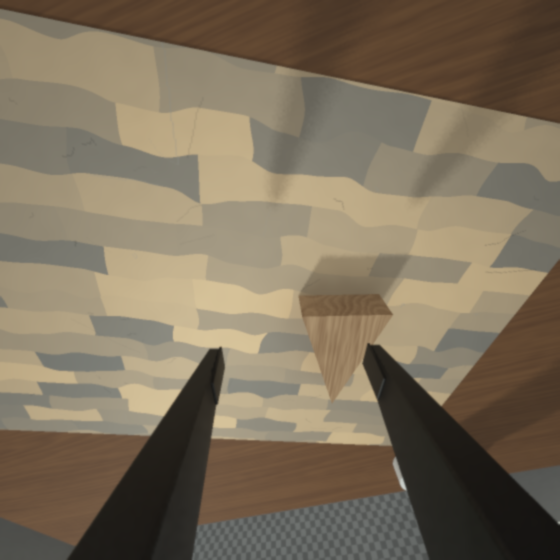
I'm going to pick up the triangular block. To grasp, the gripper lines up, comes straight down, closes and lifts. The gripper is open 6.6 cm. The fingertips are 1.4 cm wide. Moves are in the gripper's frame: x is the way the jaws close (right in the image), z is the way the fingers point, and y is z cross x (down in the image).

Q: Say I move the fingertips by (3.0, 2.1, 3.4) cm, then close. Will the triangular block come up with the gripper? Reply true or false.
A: true

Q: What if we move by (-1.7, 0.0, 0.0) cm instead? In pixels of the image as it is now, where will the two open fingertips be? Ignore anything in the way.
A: (185, 357) and (327, 354)

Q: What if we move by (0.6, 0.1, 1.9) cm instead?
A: (241, 329) and (364, 327)

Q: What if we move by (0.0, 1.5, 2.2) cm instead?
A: (233, 344) and (347, 342)

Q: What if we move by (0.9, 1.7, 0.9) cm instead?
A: (246, 365) and (369, 362)
